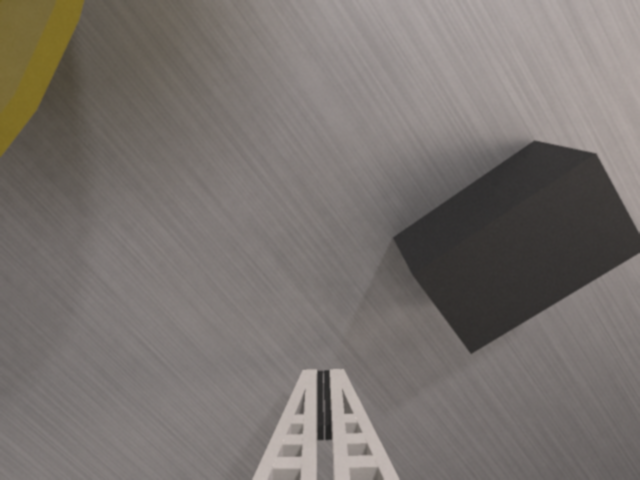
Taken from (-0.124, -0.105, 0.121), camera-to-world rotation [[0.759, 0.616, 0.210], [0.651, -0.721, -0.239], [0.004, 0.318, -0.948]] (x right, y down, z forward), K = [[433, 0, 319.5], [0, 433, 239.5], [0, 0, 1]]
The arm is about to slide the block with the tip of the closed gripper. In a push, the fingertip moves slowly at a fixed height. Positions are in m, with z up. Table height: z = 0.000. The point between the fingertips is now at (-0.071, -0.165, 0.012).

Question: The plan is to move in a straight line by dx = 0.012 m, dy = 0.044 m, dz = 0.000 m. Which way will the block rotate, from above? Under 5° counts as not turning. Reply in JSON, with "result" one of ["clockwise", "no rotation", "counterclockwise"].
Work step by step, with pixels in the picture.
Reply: The push goes from (323, 377) to (458, 299).
In the picture, it goes mostly right.
The center of mass is at (504, 242). Projected to the push's height, it's at (501, 239).
The push's line passes below the center of mass.
Pushing right, below the center of mass, turns it counterclockwise.
Answer: {"result": "counterclockwise"}

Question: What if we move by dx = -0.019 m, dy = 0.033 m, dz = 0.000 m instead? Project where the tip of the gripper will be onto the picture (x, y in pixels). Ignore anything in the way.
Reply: (348, 260)
